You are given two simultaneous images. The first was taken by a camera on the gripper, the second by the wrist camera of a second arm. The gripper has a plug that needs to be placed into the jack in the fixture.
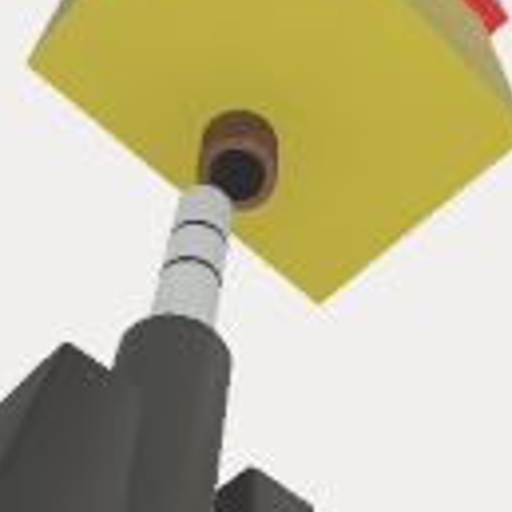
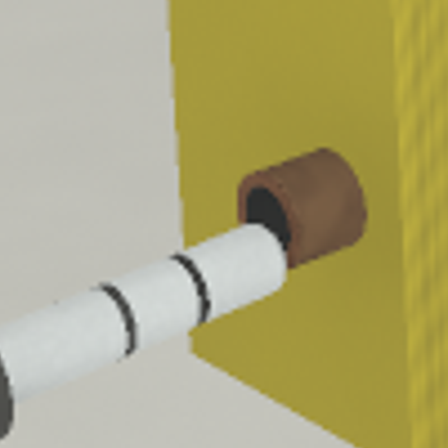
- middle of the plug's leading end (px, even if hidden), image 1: (205, 206)
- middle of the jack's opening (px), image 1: (236, 175)
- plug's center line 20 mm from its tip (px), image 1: (186, 301)
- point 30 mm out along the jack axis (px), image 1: (222, 328)
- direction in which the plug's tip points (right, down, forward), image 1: [0.07, -0.61, 0.79]
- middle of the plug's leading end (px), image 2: (270, 253)
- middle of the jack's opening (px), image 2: (267, 222)
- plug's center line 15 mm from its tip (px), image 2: (130, 313)
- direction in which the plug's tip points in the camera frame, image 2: [0.77, -0.22, 0.60]
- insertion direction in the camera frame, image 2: [0.77, -0.19, 0.61]
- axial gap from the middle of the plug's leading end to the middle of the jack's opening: 2.9 mm
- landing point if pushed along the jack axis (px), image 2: (296, 244)
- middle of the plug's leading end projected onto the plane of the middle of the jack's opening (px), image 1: (207, 194)
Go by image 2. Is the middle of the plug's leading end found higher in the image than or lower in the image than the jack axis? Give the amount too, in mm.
2.7 mm lower
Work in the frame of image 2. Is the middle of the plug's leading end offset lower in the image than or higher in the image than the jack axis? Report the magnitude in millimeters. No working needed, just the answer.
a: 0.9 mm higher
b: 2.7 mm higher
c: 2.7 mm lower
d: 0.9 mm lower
c
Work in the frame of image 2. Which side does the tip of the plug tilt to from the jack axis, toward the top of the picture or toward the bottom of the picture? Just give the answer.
up
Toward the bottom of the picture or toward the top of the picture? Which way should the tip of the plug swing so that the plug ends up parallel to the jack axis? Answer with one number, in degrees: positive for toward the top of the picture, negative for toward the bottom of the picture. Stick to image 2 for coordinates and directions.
-2
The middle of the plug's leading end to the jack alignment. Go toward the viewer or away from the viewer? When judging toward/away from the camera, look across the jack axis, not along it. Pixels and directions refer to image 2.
away
